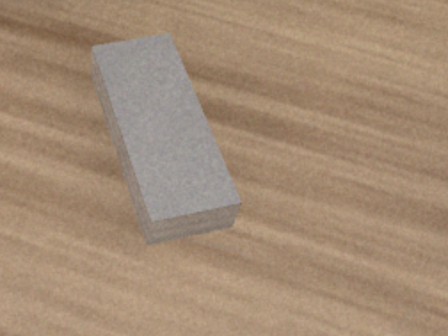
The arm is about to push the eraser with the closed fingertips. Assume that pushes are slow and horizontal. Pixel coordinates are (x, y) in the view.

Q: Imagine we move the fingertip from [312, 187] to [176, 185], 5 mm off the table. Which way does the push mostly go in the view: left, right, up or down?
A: left

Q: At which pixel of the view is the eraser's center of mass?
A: [158, 132]

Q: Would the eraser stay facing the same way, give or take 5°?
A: No.
